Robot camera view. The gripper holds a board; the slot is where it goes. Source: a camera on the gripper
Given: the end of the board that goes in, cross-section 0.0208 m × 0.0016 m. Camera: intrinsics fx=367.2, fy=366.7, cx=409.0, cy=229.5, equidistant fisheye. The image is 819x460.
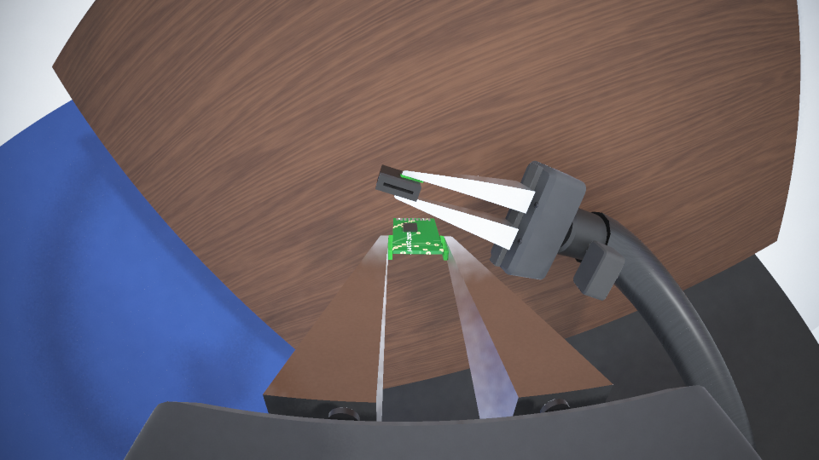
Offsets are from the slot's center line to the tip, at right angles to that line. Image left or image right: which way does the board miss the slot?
Image right
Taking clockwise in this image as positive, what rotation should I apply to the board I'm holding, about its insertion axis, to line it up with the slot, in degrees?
+17°
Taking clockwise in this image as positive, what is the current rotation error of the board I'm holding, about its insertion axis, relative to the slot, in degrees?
-17°
